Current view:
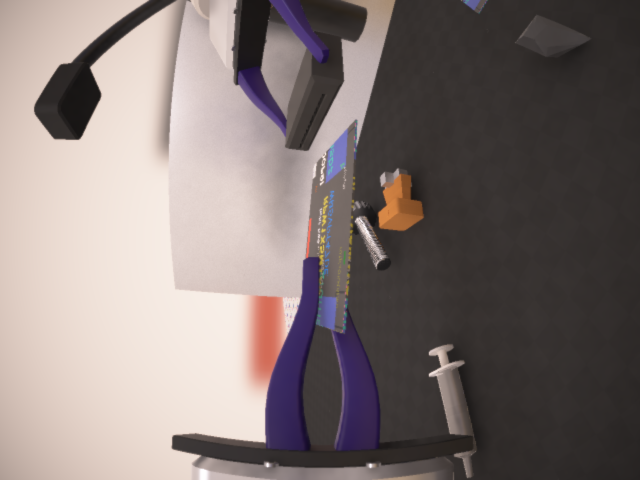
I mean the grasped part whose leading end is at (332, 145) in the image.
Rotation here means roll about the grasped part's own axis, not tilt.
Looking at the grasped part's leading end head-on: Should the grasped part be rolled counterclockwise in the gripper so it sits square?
no
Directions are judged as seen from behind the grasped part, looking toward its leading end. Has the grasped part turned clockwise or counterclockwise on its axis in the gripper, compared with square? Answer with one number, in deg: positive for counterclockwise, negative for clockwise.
-21
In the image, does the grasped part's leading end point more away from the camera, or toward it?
away
